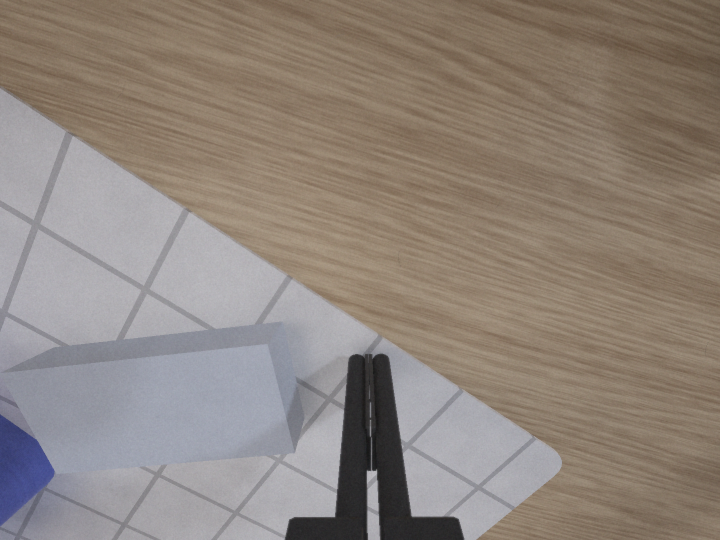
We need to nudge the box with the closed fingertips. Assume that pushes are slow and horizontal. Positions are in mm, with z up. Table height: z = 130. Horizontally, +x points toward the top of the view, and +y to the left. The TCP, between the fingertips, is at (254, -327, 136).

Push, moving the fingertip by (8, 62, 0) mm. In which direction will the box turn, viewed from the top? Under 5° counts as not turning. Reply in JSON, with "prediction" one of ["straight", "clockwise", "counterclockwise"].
{"prediction": "counterclockwise"}

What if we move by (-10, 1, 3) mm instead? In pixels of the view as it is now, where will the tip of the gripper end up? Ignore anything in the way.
(368, 392)

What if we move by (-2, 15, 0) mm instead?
(339, 375)

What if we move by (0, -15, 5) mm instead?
(399, 378)
